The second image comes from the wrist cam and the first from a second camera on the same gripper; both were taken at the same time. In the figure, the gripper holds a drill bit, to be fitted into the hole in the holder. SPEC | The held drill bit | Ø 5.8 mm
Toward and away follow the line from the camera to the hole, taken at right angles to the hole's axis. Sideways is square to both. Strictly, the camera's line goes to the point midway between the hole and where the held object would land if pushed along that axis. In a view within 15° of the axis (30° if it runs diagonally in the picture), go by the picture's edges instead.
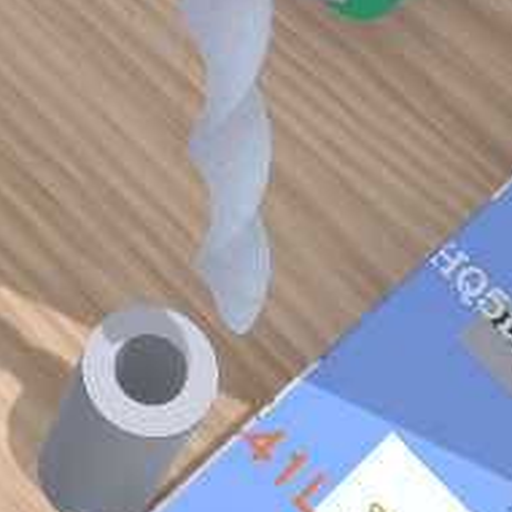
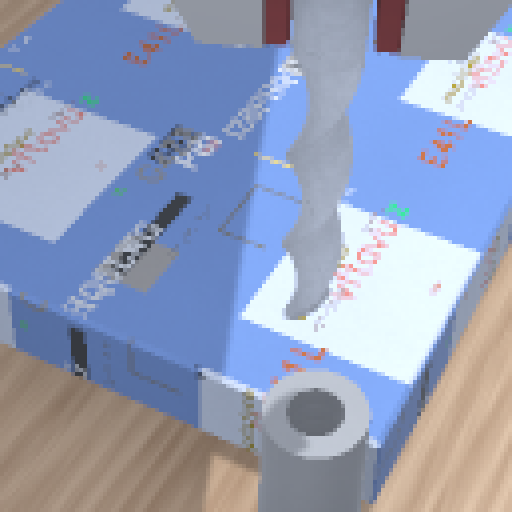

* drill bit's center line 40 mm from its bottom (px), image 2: (328, 50)
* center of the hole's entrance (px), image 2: (315, 412)
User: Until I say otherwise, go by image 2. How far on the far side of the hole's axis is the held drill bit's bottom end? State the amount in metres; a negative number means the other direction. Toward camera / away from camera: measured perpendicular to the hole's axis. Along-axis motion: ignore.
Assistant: 0.003
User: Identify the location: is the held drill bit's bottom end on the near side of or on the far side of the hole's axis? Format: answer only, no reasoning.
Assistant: far side
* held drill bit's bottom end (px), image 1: (232, 302)
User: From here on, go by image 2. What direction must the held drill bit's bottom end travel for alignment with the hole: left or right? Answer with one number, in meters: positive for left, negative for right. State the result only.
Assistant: -0.002
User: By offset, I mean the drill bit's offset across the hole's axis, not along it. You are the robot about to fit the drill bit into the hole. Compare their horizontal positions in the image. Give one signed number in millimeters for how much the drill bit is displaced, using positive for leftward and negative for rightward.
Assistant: +2 mm
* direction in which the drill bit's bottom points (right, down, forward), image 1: [-0.01, 0.68, 0.73]
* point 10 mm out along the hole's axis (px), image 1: (178, 317)
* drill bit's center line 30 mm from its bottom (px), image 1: (226, 54)
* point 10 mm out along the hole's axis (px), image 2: (320, 346)
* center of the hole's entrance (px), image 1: (150, 369)
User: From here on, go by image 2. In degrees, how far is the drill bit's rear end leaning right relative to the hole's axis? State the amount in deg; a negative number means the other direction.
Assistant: 0.9
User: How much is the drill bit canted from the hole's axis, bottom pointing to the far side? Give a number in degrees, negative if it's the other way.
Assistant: 16.2
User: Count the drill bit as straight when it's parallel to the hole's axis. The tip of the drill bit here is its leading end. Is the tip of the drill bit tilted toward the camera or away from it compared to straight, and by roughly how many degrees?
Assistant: Away from the camera, 16.2°
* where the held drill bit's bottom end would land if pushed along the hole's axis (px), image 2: (302, 386)
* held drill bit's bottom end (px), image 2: (307, 301)
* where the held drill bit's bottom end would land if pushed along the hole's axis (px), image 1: (193, 369)
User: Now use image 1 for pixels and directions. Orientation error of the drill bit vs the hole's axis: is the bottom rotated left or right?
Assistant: right
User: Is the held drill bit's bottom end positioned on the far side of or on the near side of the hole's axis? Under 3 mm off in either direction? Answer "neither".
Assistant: neither
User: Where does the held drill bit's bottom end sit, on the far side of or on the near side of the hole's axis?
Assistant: far side
